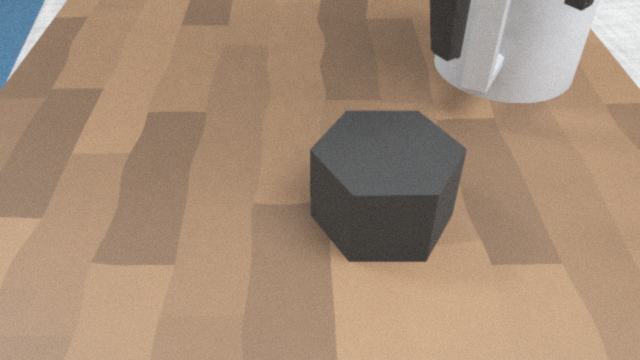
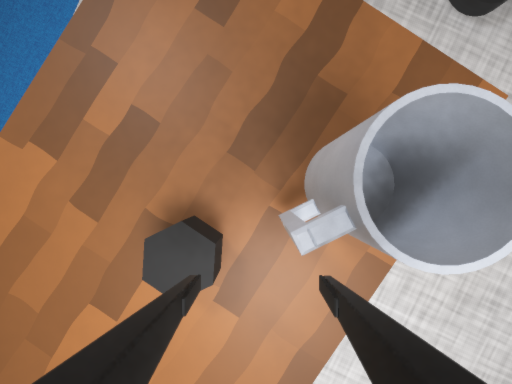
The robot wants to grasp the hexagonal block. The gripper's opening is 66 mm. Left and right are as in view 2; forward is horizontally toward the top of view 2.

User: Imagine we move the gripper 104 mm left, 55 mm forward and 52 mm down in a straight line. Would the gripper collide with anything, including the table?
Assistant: No
